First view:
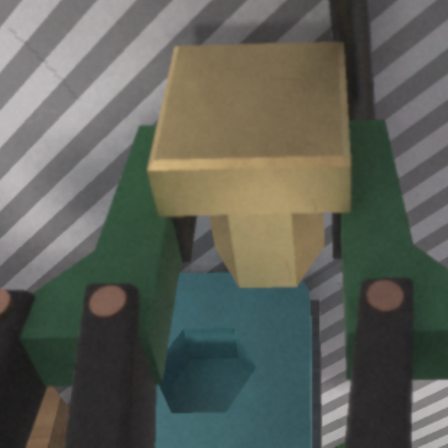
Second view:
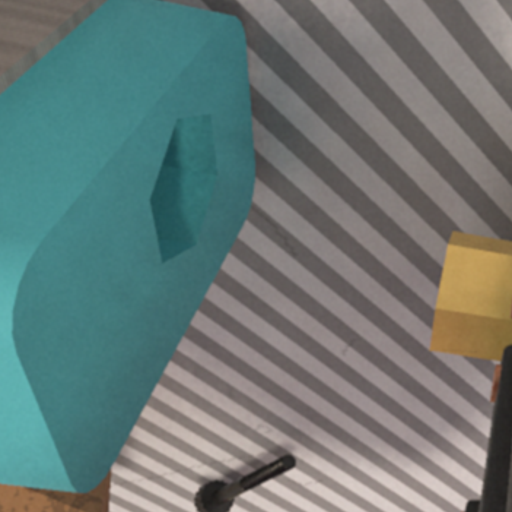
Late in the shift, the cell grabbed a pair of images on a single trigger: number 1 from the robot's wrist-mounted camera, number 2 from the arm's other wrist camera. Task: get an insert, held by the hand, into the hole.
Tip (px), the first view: (269, 247)
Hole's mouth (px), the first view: (203, 368)
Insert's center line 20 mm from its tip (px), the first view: (261, 171)
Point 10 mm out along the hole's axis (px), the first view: (197, 343)
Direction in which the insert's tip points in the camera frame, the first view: [0.03, 0.75, 0.66]
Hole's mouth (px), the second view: (187, 186)
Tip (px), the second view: (441, 289)
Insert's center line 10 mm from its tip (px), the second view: (503, 299)
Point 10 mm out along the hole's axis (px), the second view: (264, 200)
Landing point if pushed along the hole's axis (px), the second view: (210, 250)
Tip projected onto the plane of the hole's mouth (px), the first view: (280, 349)
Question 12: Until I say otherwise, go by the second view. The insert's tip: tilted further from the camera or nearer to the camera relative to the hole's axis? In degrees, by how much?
0°
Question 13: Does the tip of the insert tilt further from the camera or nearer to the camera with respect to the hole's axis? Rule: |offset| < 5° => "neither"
neither
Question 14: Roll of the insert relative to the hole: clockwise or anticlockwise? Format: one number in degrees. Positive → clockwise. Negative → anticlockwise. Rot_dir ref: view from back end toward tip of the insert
0
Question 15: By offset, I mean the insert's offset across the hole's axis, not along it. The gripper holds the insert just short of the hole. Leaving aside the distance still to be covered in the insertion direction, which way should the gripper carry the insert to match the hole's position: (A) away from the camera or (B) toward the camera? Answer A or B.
B
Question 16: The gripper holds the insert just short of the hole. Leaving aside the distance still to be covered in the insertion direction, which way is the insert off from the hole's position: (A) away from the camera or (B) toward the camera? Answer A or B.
A
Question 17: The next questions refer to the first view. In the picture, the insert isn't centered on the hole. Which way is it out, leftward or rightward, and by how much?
Rightward, 16.6 mm
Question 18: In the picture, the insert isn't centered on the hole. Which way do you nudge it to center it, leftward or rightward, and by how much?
Leftward, 16.6 mm
